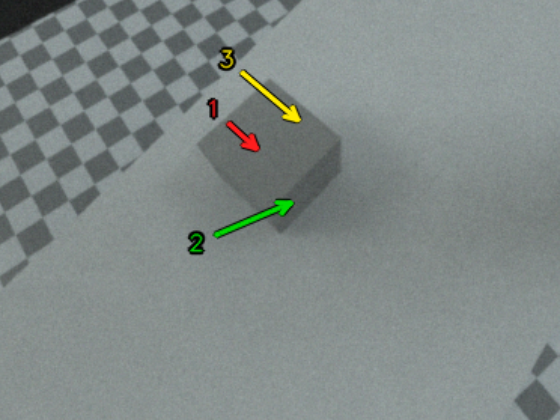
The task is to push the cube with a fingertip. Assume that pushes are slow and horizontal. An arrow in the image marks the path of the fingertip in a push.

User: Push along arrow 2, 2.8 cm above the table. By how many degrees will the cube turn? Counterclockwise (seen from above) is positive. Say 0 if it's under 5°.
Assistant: 39
